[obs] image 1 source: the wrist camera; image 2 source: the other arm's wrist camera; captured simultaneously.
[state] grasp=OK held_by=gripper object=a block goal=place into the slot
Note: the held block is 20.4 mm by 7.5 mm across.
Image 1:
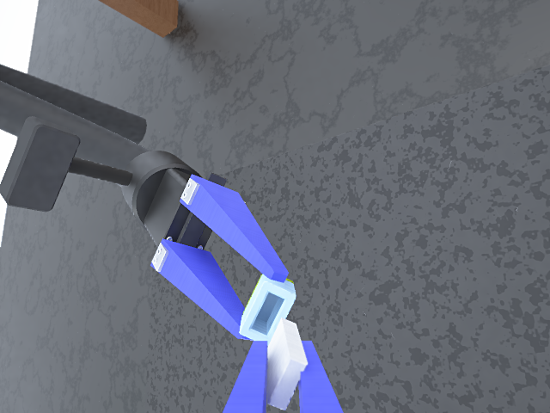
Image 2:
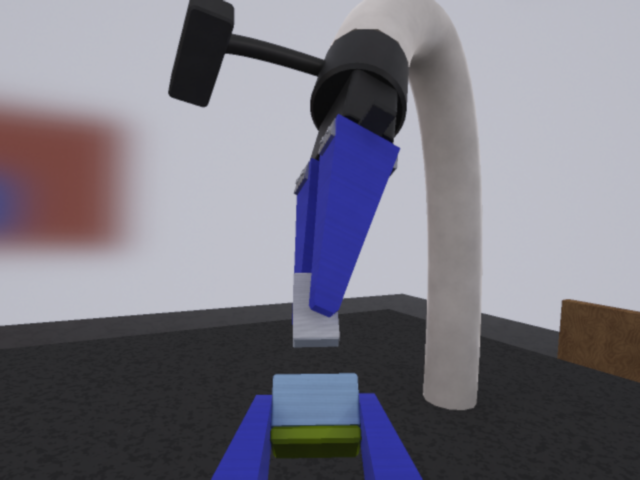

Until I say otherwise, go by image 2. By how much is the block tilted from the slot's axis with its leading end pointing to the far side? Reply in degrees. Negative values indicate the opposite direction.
-2
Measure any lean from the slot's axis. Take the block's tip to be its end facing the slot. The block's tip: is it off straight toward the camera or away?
Toward, by 2°.
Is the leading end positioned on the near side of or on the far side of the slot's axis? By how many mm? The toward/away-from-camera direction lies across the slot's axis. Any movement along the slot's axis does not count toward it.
Far side, 6 mm
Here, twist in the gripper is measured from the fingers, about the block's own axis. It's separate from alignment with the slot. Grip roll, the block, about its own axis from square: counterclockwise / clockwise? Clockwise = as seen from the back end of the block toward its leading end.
Clockwise
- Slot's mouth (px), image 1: [267, 314]
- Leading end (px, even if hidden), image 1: [279, 339]
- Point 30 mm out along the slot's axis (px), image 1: [268, 340]
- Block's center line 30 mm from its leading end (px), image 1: [285, 373]
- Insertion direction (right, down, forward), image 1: [-0.02, -0.11, 0.99]
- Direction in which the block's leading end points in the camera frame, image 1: [-0.07, -0.11, 0.99]
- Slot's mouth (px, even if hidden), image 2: [315, 384]
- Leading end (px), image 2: [316, 343]
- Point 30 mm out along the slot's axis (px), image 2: [314, 319]
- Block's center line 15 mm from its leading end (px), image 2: [315, 314]
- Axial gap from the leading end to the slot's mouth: 22 mm
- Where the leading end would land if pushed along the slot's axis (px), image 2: [316, 390]
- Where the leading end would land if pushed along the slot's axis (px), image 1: [278, 320]
